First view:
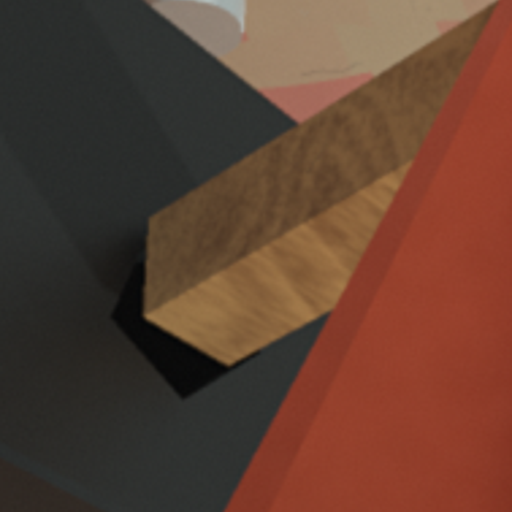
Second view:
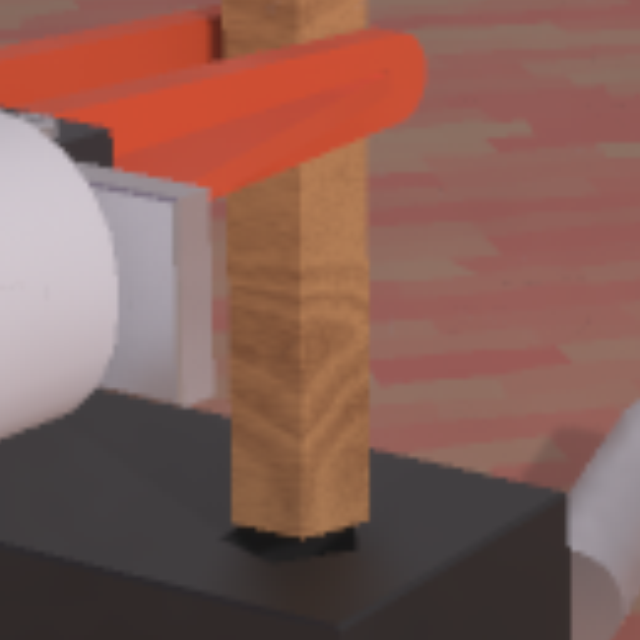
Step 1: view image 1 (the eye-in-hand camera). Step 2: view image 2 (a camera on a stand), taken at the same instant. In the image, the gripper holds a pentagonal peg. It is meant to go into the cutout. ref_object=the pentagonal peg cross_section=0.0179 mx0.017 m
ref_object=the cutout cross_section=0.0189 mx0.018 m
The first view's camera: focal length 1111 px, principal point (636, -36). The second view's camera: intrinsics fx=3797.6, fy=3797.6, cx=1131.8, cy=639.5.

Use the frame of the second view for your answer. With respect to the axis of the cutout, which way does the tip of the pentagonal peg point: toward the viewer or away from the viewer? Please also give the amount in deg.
Toward, 2°
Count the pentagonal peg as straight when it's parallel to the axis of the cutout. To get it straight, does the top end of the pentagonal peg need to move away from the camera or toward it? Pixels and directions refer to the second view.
Toward
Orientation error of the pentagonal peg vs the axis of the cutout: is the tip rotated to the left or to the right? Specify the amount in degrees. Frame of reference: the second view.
Left, 2°
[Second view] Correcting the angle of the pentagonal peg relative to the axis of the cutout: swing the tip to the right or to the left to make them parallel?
Right
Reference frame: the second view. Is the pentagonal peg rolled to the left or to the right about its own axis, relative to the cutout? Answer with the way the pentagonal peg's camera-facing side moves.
Right
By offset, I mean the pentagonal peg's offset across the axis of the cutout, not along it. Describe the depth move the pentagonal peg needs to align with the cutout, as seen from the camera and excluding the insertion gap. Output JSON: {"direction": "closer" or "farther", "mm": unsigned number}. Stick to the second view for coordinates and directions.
{"direction": "closer", "mm": 2.3}
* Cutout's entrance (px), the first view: (191, 308)
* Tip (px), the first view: (207, 280)
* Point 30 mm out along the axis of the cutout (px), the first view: (388, 204)
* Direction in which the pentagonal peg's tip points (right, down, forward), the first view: [-0.80, 0.49, 0.34]
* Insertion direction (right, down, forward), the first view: [-0.80, 0.46, 0.38]
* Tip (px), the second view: (300, 514)
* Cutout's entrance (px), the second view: (294, 535)
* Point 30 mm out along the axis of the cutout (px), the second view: (284, 323)
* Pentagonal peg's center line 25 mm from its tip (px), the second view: (297, 336)
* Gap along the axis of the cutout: 2.1 mm
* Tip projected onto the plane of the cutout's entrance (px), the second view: (300, 528)
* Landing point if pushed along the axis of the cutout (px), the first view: (194, 287)
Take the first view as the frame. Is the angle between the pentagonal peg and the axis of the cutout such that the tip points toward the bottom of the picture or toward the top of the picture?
Down
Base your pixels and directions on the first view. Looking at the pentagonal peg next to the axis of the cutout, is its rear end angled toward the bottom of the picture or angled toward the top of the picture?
Up
